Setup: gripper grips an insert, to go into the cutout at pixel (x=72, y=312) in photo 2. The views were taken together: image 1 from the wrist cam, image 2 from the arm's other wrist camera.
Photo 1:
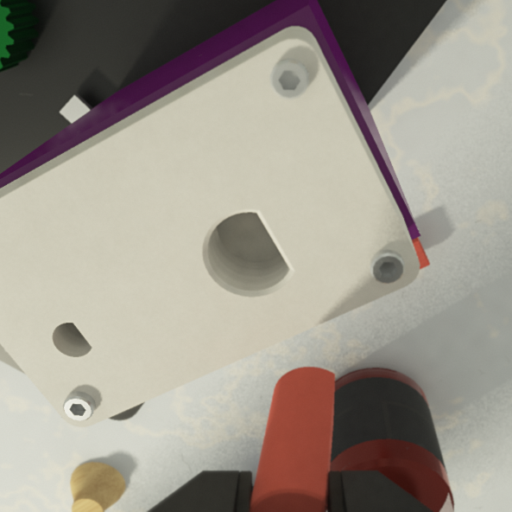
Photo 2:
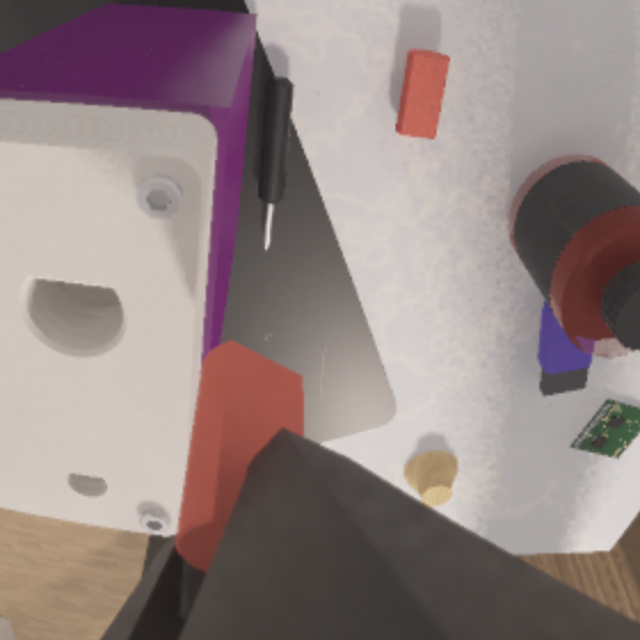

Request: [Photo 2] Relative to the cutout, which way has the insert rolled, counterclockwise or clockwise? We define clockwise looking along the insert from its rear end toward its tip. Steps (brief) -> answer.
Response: Across its tip, its midline runs from (208, 352) to (293, 394)
Matched to the cutout, that would run from (201, 368) to (302, 378)
So it's rolled about 28° clockwise
Answer: Clockwise

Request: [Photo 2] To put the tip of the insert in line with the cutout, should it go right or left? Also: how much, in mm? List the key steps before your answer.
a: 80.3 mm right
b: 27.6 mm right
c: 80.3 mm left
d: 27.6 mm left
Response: Tip at (252, 374), cutout at (72, 312)
Gap along the axis ≈ 7.1 mm
Pushed straight in, it lands at (254, 344)
Its miss has a component of 185.1 px right
Scale that way ≈ 6.71 px/mm
Offset = 185.1 / 6.71 = 27.6 mm
Answer: d

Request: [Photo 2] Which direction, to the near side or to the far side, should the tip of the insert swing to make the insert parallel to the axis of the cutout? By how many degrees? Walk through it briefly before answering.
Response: If it were straight, the insert would be seen about 39° from end-on
It's seen about 45° from end-on
Its rear end leans 45 - 39 = 6° to the far side, so its tip points to the near side
Answer: Far side, 6°
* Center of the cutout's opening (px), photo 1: (250, 254)
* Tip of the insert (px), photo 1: (312, 396)
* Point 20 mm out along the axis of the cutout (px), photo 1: (239, 310)
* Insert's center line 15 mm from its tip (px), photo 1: (304, 456)
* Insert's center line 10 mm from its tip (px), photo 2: (248, 428)
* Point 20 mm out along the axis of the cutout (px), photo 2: (30, 397)
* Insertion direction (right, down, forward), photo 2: [0.05, -0.44, 0.90]
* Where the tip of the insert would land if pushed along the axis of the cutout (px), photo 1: (311, 373)
